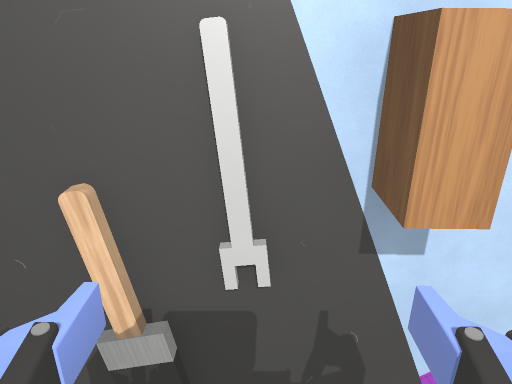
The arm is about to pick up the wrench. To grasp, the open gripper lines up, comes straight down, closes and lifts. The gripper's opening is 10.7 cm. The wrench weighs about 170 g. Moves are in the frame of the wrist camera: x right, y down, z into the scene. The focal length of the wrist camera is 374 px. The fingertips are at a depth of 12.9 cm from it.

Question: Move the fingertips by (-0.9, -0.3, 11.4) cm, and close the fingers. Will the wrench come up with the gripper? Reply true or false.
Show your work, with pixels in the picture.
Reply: Open fingertips: (160, 247) and (325, 249)
Their height above the table: 0.5 cm
Way in: clear.
The fingers overlap it by 0.3 cm from their tips.
Width at the pads: 3.1 cm
Once gripped, the pads press on it head-on.
Weight: about 170 g
Center of mass: (234, 181), 4.7 cm horizontally from the middle of where it's gripped
The pads can hold that.
Answer: true
